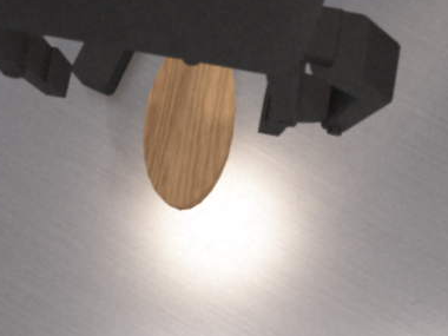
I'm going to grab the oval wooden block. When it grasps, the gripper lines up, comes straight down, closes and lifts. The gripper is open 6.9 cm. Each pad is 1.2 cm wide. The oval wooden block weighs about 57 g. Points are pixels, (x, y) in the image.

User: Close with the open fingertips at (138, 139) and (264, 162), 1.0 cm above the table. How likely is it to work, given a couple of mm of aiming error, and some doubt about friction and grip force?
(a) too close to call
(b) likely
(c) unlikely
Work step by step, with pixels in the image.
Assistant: Way in: clear.
The fingers overlap it by 2.1 cm from their tips.
Width at the pads: 4.3 cm
Once gripped, the pads press on it head-on.
Weight: about 57 g
Center of mass: (191, 124), 1.2 cm horizontally from the middle of where it's gripped
The pads can hold that.
Answer: b
